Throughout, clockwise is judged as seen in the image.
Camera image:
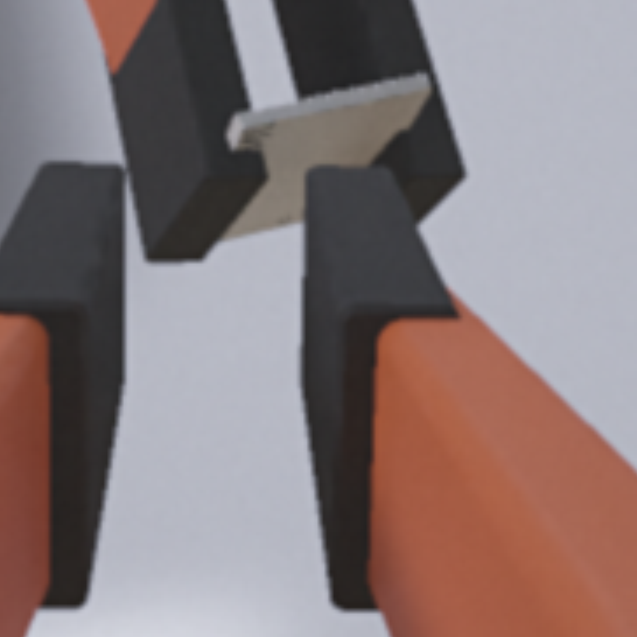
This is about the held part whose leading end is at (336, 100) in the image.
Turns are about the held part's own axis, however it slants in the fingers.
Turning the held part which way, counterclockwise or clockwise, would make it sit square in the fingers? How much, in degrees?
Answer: Clockwise, 8 degrees
